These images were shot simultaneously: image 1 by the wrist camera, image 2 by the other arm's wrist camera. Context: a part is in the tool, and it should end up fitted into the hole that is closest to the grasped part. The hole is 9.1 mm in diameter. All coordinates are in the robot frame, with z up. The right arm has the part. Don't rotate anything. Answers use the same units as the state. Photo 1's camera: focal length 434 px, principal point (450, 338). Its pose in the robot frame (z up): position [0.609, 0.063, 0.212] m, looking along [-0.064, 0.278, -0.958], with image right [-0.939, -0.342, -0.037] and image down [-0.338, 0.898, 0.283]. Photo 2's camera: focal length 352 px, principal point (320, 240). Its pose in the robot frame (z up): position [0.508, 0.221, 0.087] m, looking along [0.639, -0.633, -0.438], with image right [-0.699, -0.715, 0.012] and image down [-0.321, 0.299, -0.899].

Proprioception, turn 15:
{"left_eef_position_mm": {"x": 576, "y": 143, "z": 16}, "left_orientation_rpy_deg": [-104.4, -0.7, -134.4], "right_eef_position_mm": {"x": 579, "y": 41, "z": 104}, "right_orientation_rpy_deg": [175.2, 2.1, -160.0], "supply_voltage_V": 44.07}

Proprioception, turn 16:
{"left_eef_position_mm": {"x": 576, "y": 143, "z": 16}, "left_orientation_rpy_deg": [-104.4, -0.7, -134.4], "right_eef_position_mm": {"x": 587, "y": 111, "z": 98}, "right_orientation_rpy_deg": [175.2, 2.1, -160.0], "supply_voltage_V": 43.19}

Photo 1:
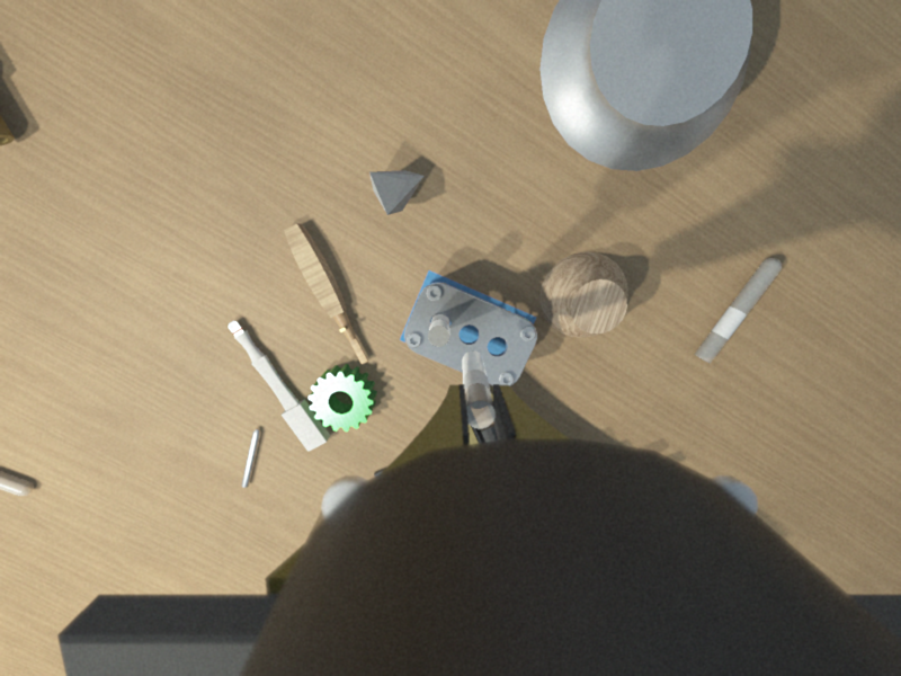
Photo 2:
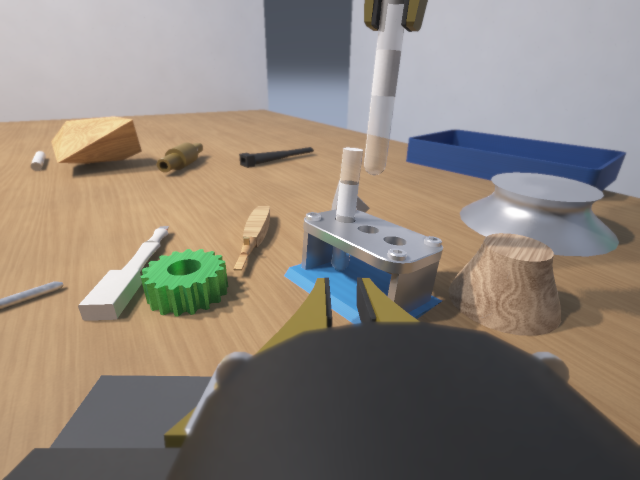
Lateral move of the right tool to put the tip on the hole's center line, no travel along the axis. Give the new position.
{"x": 589, "y": 107, "z": 98}
